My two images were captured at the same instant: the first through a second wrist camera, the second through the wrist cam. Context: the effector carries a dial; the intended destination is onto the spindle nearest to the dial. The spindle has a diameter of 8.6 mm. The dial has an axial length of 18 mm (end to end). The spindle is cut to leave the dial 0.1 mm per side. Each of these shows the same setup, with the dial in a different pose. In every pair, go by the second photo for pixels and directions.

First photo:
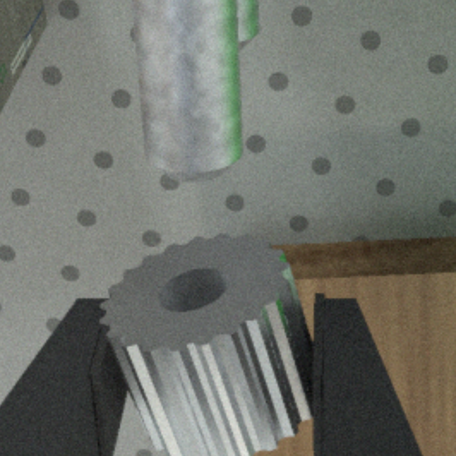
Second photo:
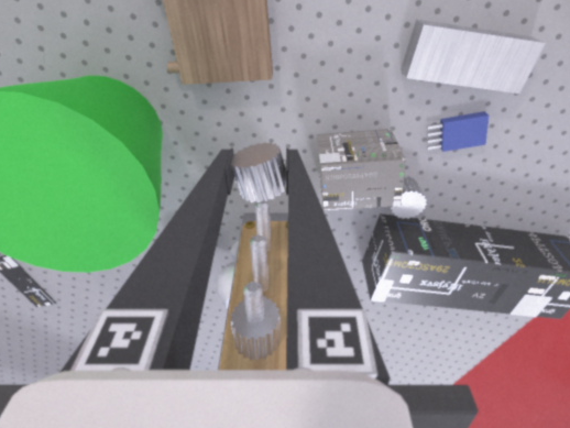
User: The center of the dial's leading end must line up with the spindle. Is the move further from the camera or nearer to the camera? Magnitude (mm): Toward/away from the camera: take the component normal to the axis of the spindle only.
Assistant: 1.6 mm nearer
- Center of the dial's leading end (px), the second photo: (265, 187)
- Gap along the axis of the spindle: 31.3 mm

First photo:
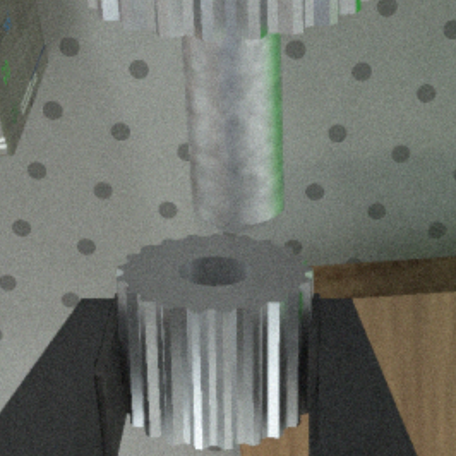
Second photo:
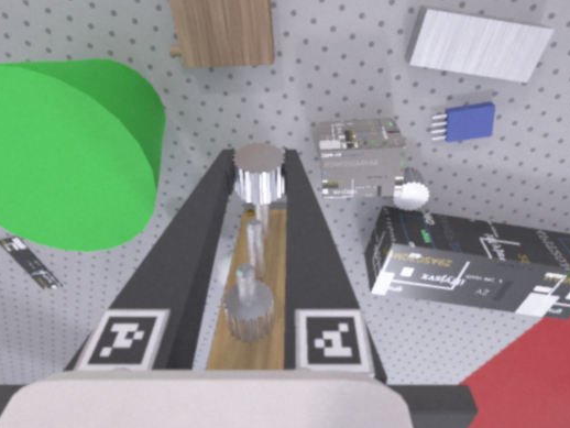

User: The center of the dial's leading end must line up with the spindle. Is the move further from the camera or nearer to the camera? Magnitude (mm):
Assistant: 0.6 mm further
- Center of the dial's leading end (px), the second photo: (260, 187)
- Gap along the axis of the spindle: 22.6 mm
